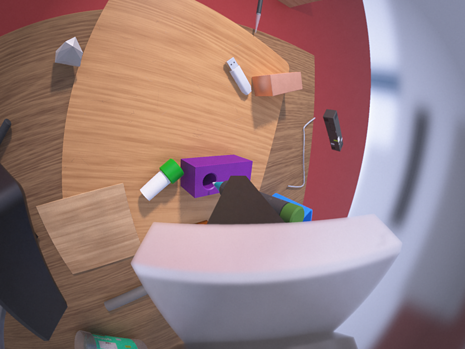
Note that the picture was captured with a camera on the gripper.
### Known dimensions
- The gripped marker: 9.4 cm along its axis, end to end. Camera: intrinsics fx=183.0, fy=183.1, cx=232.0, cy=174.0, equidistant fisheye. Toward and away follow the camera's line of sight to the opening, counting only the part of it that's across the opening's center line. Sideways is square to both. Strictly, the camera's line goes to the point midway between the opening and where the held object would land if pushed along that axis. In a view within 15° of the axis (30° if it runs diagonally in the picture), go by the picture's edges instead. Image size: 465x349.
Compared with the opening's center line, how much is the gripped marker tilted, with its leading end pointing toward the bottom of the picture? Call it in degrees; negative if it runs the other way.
4
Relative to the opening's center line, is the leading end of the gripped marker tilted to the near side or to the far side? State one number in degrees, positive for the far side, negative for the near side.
6
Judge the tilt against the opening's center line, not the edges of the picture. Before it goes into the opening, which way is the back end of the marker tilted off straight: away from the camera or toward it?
The back end is tilted 6° toward the camera.
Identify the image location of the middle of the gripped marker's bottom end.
(213, 183)
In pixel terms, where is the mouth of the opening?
(210, 181)
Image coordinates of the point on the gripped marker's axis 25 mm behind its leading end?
(228, 189)
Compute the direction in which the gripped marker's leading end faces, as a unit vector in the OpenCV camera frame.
[-0.59, -0.19, 0.78]
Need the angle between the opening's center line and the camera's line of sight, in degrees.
38
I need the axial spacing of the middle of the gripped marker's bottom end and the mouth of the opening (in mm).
6
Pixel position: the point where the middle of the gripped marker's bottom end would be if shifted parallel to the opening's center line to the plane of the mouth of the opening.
(209, 180)
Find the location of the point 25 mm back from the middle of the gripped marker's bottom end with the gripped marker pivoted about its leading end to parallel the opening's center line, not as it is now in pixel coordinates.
(229, 192)
